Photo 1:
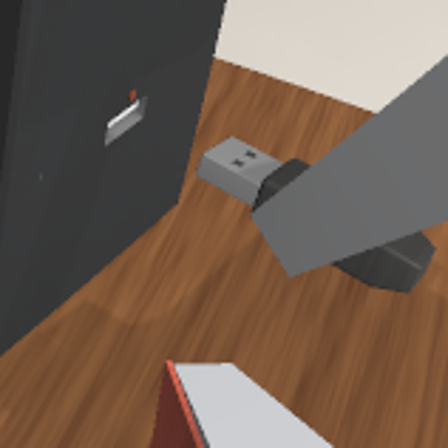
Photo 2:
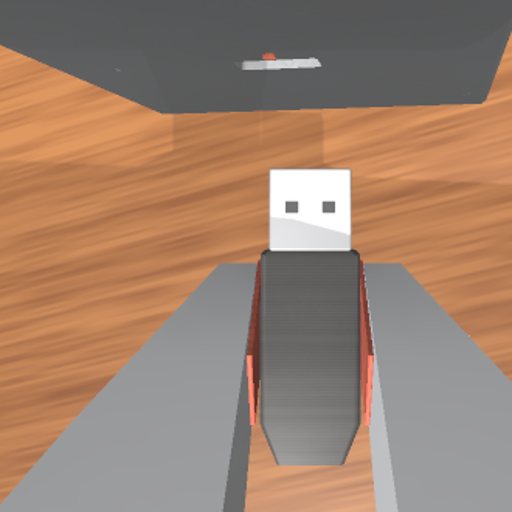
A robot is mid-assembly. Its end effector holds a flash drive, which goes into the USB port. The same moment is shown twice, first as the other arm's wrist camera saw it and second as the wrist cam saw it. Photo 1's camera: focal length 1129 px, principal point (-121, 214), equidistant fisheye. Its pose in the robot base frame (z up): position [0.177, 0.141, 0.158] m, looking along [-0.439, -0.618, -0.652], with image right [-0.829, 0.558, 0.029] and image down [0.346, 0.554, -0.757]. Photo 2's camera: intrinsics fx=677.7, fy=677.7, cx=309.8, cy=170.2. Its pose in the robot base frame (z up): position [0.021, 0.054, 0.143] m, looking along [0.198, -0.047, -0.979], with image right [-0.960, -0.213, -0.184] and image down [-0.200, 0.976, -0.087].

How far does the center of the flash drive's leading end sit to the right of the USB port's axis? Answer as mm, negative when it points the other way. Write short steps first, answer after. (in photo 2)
Tip at (310, 169), USB port at (278, 64)
Gap along the axis ≈ 15.9 mm
Pushed straight in, it lands at (310, 65)
Its miss has a component of 32.2 px to the right
Scale that way ≈ 6.59 px/mm
Offset = 32.2 / 6.59 = 4.9 mm
Answer: 4.9
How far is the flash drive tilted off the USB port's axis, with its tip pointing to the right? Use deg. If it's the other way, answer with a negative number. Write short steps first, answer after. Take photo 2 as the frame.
Tip at (310, 169)
30 mm back along its center line: (310, 373)
If it were straight, that would be at (310, 373)
The difference has a component of 0.0 px to the right
At about 6.84 px/mm, that's 0.0 / 6.84 = 0.0 mm
Its back end leans asin(0.0 / 30) = 0° that way
Answer: 0
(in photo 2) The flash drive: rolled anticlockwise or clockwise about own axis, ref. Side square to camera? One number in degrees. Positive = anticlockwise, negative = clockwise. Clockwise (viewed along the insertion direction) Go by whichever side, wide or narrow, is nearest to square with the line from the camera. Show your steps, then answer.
Across its tip, its midline runs from (270, 169) to (350, 169)
Square to the camera, that would run from (270, 169) to (350, 169)
So it's rolled about 0°
Answer: 0
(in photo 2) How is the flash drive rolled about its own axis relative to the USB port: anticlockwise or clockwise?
clockwise
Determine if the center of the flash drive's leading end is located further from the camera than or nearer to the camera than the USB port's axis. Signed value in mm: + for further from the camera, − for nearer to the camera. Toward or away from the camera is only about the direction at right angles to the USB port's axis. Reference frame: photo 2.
0.4
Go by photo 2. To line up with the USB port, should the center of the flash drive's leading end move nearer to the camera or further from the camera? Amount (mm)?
nearer, 0.4 mm
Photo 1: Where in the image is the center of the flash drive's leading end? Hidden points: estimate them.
(213, 155)
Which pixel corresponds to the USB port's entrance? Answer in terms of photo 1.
(126, 120)
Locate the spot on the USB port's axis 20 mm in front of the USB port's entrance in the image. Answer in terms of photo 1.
(221, 171)
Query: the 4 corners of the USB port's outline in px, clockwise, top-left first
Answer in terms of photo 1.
(108, 122), (147, 94), (143, 117), (104, 147)
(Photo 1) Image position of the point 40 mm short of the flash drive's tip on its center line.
(412, 264)
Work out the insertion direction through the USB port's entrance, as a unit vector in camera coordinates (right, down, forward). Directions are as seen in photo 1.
[-0.72, -0.47, 0.51]
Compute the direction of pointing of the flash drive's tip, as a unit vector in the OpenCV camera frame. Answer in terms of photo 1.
[-0.72, -0.47, 0.51]
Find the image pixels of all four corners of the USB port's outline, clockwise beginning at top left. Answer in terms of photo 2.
(232, 62), (316, 58), (322, 66), (242, 70)
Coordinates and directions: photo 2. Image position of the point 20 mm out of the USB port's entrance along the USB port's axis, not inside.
(277, 196)
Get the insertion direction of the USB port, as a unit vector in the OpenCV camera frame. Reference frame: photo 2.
[0.00, -1.00, 0.09]
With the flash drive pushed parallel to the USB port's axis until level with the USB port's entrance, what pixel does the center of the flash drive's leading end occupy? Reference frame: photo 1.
(139, 115)
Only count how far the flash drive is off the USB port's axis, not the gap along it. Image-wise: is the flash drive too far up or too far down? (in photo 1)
Too far up
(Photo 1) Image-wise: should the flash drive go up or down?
Down
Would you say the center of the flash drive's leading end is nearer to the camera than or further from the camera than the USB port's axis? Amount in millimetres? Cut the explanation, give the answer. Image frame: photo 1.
further, 4.6 mm
